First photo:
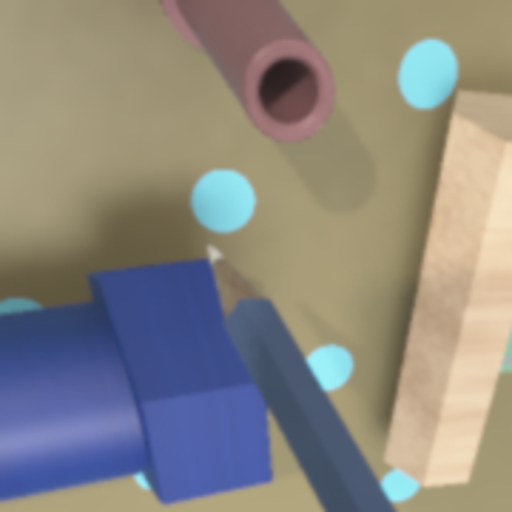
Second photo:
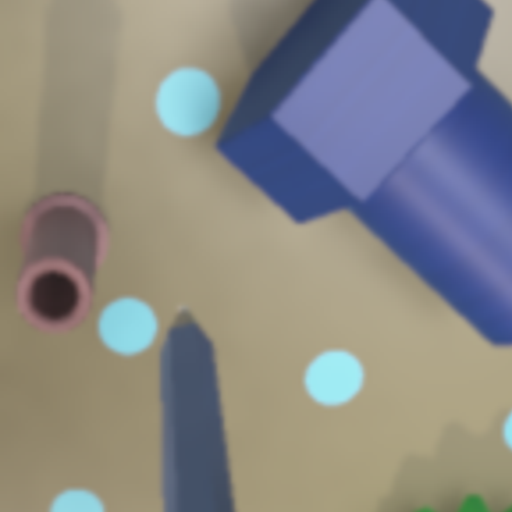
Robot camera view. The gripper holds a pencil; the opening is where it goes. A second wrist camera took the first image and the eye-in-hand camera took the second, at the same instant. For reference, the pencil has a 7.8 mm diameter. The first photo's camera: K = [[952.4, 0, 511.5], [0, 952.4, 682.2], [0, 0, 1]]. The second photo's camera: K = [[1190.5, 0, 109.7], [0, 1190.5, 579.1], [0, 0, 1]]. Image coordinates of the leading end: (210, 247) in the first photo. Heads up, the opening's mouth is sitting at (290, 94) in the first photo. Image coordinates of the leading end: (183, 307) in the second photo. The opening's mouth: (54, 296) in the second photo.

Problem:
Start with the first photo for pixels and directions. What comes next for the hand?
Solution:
Move the pencil 17.2 mm right and 12.1 mm up in the image. Then push it straight in.
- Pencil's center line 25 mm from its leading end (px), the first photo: (270, 353)
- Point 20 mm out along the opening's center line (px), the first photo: (343, 167)
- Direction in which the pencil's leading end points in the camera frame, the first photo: [-0.45, -0.75, 0.49]
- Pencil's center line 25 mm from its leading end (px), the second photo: (187, 363)
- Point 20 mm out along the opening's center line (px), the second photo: (46, 337)
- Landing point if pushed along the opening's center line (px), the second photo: (181, 289)
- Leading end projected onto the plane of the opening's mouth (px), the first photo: (191, 212)
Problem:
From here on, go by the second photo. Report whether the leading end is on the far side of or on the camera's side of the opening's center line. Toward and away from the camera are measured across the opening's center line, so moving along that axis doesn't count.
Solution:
Camera's side
